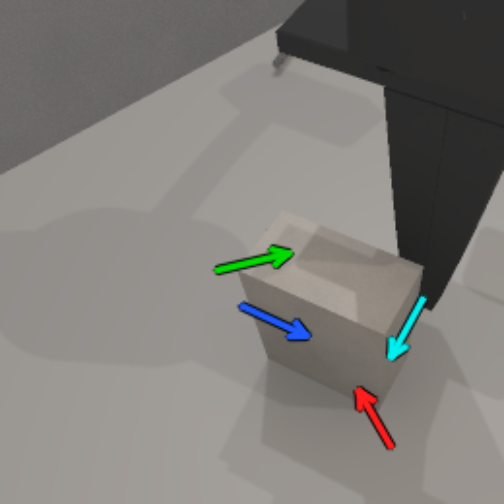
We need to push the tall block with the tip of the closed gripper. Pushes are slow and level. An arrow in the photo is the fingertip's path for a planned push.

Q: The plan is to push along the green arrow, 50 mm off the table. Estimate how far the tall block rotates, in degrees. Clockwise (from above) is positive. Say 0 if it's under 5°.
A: 13
